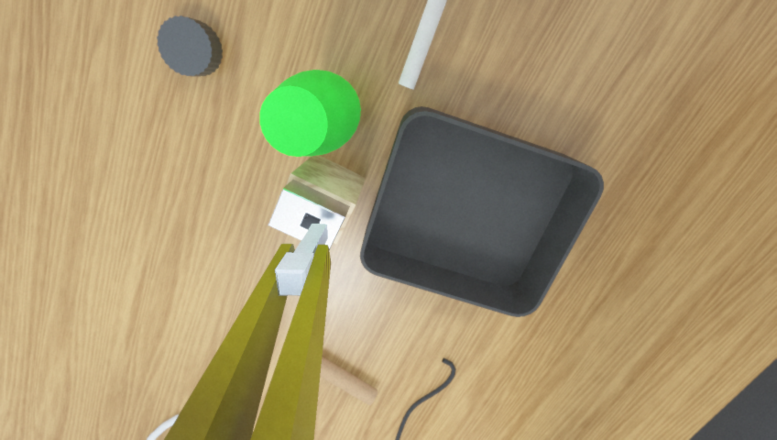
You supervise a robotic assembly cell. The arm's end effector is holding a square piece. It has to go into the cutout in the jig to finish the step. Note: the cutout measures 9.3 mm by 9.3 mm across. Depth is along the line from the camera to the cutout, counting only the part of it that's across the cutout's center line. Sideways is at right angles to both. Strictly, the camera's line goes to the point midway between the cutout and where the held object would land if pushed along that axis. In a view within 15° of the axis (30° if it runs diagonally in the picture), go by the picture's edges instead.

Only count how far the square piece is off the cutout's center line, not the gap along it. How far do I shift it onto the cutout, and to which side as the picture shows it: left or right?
6.6 mm to the left

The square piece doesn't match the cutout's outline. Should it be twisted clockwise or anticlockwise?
clockwise
